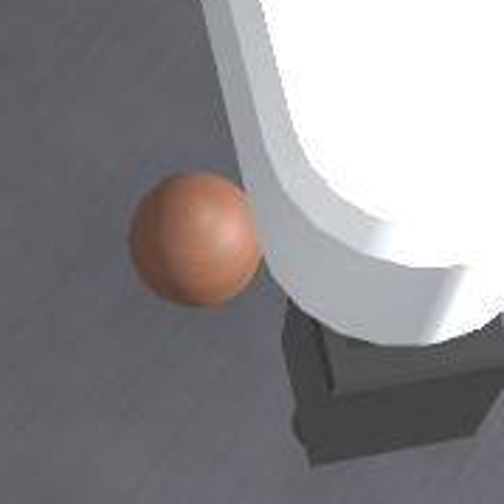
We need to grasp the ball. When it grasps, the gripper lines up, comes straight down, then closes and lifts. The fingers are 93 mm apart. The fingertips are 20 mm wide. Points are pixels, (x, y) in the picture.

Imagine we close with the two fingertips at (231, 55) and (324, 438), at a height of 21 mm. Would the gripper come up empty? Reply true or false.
true
